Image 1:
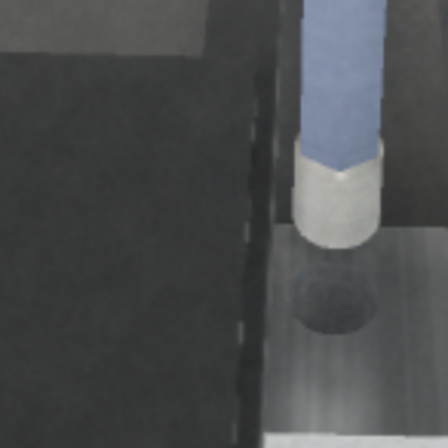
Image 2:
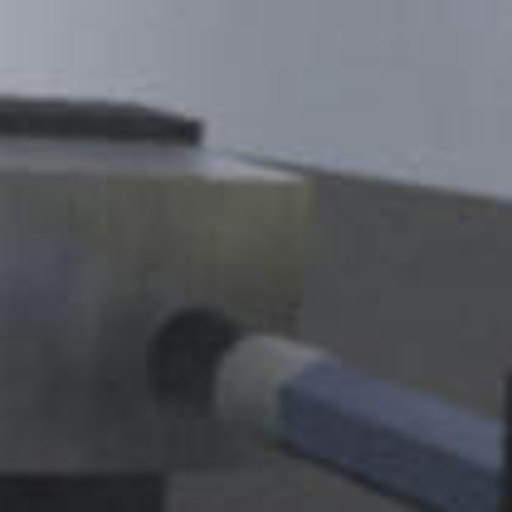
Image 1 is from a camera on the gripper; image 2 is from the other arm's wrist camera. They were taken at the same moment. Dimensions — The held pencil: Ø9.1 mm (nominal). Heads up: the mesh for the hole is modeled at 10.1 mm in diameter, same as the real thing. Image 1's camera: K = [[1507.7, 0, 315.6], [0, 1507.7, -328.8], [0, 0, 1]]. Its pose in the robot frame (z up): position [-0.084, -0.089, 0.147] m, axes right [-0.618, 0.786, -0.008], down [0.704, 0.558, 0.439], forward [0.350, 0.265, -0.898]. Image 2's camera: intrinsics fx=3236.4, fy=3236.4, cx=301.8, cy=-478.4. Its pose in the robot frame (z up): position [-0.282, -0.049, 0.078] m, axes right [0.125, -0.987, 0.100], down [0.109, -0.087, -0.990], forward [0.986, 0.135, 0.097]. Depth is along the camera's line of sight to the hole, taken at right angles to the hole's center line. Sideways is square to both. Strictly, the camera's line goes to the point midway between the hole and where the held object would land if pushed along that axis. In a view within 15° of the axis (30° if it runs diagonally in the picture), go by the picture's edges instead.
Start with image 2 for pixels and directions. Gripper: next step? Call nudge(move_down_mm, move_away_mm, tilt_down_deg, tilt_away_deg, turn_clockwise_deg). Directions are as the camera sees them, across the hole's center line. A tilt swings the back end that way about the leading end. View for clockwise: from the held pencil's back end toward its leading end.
nudge(0.0, 0.0, 0, 0, 0)
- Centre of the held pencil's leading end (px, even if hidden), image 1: (336, 221)
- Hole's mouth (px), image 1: (333, 296)
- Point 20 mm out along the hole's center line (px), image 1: (338, 157)
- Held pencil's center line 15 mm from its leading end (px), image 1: (340, 112)
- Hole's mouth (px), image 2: (195, 361)
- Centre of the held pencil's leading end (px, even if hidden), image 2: (252, 384)
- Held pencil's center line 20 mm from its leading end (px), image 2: (367, 431)
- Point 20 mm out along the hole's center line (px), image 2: (302, 404)
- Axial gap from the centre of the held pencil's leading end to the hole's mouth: 11.0 mm
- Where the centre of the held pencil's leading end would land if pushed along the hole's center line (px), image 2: (195, 361)
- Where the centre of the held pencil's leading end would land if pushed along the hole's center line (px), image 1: (333, 296)
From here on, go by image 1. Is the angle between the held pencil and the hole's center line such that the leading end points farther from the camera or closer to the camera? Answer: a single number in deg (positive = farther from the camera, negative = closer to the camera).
0.0
